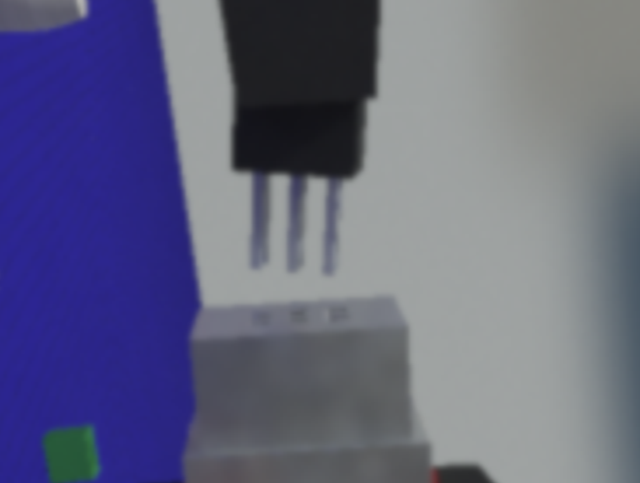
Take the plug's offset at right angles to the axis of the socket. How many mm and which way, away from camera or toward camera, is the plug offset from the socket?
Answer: 9.1 mm away from the camera.
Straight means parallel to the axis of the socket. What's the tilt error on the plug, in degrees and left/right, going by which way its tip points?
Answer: 6° left
